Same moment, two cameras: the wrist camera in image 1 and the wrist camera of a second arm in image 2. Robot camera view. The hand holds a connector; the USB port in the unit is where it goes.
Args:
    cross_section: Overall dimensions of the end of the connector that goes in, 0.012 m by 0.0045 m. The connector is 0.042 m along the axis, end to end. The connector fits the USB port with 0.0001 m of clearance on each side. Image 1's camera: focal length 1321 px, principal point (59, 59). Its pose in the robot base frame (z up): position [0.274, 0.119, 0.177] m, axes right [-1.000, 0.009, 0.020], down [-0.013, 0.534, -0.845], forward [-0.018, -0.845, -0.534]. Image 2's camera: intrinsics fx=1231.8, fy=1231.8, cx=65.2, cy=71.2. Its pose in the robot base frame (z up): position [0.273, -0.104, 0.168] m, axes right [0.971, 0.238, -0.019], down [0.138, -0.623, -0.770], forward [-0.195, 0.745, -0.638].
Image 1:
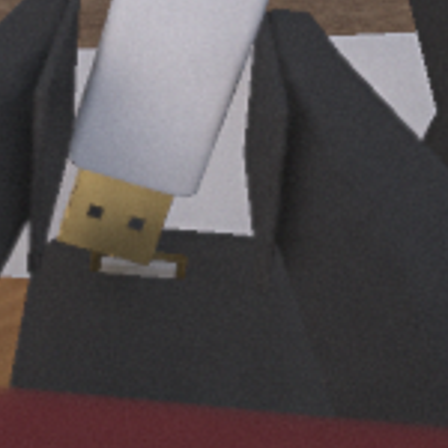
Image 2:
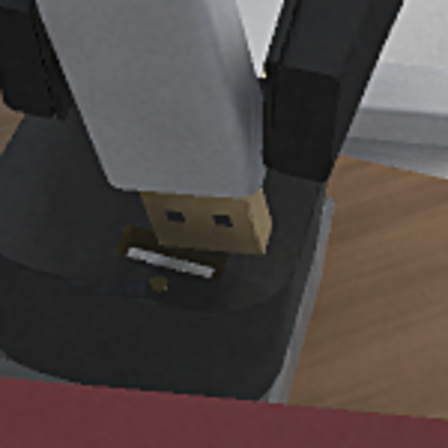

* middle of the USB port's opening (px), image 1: (138, 262)
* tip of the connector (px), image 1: (103, 245)
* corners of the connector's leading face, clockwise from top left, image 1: (59, 223), (149, 248), (148, 268), (56, 241)
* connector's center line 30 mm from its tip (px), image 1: (176, 38)
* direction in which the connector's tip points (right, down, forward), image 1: [-0.27, 0.87, 0.41]
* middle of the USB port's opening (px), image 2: (172, 251)
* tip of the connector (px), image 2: (215, 235)
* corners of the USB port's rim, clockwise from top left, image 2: (126, 223), (230, 250), (220, 280), (113, 252)
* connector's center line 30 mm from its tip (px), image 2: (148, 37)
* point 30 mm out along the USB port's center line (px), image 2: (183, 41)
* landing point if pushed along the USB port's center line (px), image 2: (213, 255)
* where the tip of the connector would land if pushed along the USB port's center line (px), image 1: (102, 265)
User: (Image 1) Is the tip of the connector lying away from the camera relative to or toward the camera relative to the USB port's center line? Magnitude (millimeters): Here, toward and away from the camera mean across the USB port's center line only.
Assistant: toward, 0.9 mm
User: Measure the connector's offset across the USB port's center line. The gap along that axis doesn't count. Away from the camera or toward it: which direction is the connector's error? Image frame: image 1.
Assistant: Toward the camera.
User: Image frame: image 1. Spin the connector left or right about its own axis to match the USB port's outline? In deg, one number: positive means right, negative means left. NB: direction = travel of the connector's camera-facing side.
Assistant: 0
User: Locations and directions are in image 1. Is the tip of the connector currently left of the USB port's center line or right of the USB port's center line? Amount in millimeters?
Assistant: left, 4.5 mm
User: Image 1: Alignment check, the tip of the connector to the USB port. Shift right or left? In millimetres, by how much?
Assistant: right, 4.5 mm
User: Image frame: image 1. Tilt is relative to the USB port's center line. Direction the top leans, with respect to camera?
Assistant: Away from the camera.
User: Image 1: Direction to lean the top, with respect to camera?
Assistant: Toward the camera.
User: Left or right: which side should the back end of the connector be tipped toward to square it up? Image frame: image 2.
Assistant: Right
